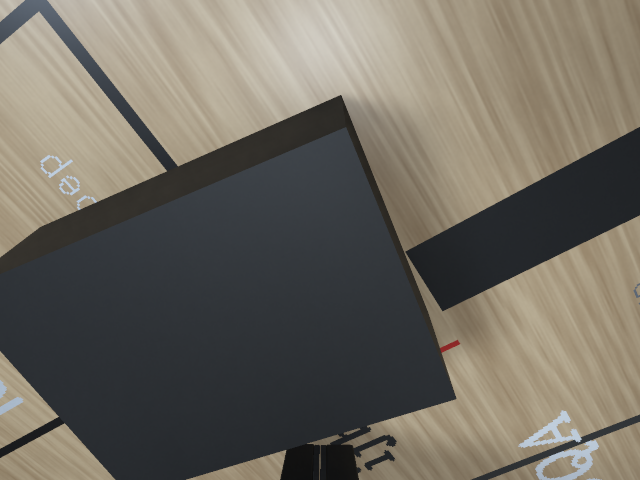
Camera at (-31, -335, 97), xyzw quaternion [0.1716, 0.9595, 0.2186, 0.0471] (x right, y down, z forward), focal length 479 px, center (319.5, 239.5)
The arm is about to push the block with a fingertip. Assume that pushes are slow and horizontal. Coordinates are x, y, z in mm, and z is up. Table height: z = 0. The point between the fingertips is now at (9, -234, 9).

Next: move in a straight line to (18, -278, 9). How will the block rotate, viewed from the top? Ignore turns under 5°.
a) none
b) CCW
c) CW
c

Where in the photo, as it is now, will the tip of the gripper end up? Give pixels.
(214, 349)

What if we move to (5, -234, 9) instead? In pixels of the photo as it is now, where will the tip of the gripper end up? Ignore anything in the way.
(332, 462)

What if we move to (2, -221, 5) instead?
(358, 477)
